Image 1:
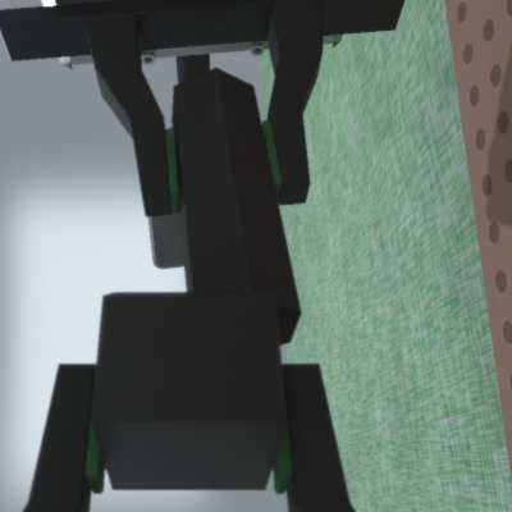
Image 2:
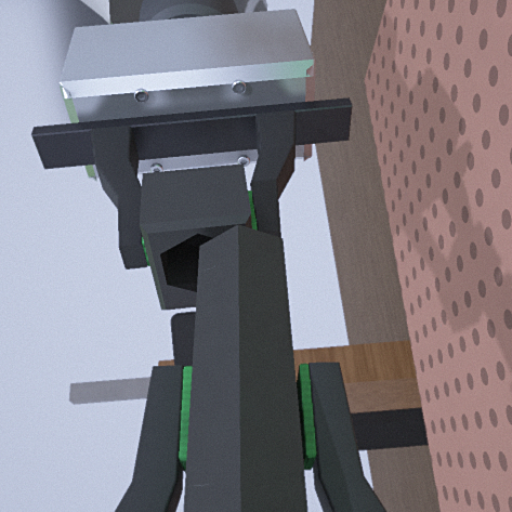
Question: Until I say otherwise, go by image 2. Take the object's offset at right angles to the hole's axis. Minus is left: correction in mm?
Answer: -11.3 mm
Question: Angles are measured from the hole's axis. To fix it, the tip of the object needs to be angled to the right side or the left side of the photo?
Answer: It needs to be angled to the left side.
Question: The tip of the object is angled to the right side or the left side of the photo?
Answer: It is angled to the right side.
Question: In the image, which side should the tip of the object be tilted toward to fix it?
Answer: Left
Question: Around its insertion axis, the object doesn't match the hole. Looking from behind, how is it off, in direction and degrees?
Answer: Counter-clockwise by 4°
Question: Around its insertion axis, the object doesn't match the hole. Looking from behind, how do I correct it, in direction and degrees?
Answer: Clockwise by 4°
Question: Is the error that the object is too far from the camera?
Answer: No
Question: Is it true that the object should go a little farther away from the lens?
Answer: Yes
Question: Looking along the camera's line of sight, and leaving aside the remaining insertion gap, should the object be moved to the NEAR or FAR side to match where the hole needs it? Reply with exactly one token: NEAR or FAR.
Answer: FAR
